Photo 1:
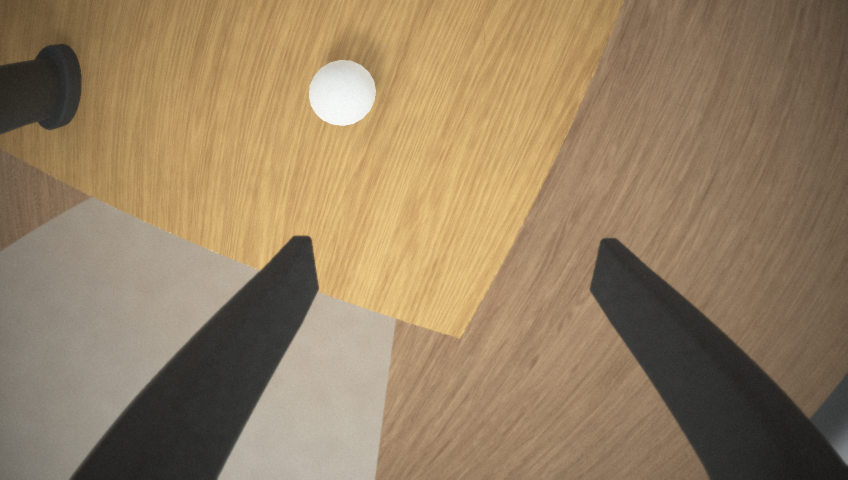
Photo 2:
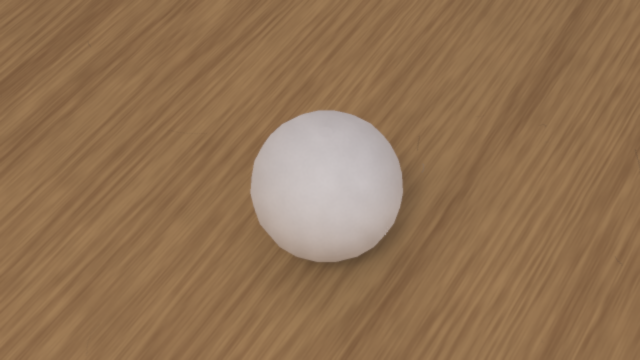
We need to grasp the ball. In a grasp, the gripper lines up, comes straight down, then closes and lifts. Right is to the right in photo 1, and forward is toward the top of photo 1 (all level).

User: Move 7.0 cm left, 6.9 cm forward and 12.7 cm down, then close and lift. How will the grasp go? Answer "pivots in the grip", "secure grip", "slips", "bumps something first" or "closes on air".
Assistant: secure grip
